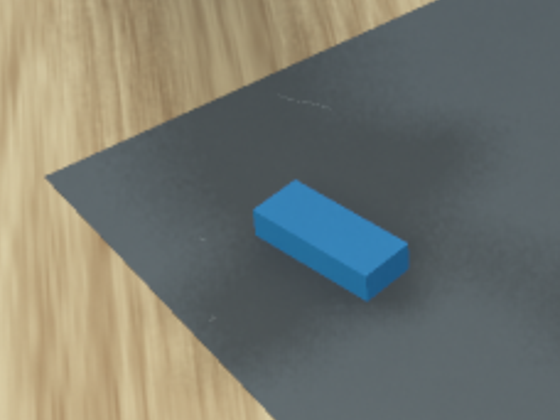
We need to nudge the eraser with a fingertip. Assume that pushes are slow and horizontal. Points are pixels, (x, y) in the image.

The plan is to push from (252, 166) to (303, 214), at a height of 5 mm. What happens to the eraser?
It slides along with almost no turn.
